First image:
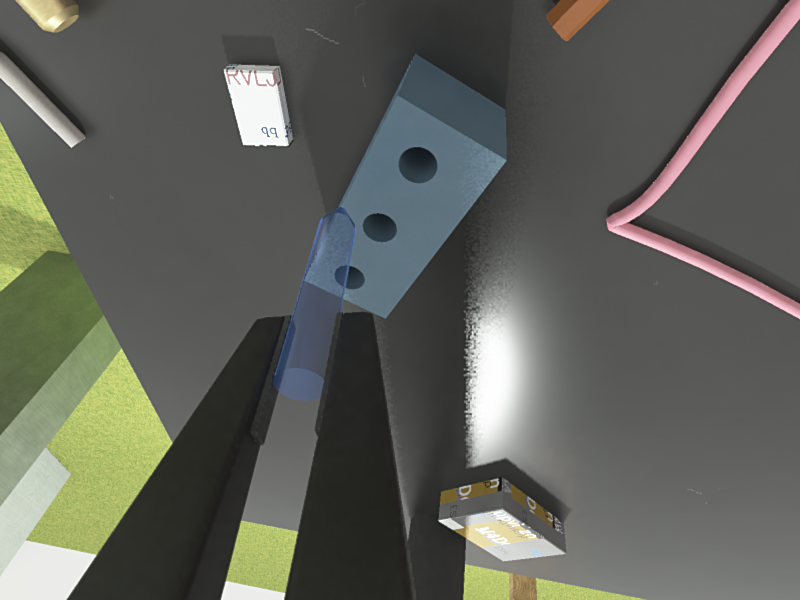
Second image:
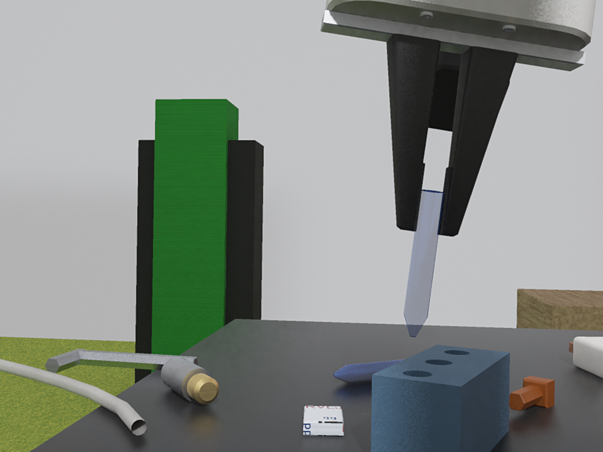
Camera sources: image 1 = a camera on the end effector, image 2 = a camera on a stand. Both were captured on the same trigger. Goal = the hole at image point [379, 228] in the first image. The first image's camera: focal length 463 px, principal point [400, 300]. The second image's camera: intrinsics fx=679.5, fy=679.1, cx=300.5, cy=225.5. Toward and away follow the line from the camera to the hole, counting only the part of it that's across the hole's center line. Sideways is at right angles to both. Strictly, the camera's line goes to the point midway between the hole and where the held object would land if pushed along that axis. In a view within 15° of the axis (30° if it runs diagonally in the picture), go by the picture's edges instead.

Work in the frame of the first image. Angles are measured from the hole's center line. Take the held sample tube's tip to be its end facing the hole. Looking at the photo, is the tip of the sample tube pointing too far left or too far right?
It's pointing too far left.
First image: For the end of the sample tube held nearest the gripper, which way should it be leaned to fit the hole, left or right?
left
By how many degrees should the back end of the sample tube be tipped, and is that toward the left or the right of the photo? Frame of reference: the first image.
6°, toward the left.
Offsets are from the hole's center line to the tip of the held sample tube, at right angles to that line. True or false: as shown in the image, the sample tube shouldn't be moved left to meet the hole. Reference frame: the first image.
True
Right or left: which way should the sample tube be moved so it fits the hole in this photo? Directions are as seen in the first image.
right
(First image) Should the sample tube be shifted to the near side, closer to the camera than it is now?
No
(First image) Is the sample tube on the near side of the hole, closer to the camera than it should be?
Yes
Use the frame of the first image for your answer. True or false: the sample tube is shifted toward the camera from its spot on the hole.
True
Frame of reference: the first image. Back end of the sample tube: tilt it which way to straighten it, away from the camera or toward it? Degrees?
Away from the camera, 4°
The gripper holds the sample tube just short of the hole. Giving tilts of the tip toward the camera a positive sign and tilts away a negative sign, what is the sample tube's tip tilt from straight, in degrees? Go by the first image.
-4°
